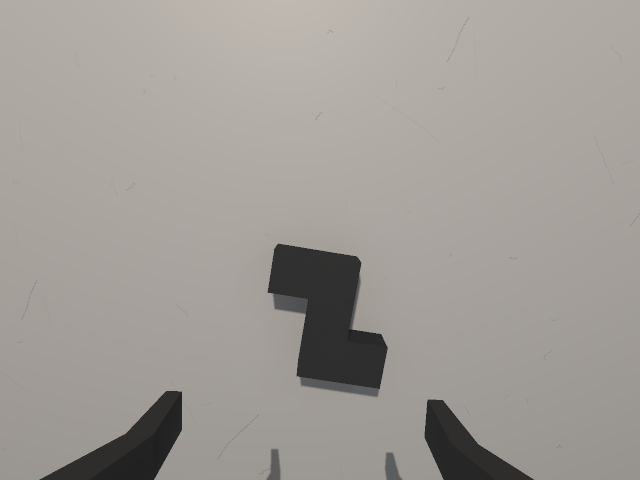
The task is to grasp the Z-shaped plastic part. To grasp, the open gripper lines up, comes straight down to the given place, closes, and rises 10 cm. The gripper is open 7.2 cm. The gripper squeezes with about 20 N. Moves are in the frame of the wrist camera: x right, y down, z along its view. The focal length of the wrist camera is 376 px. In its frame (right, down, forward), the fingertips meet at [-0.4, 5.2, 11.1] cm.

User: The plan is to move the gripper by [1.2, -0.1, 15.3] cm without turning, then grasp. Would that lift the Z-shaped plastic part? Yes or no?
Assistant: Yes
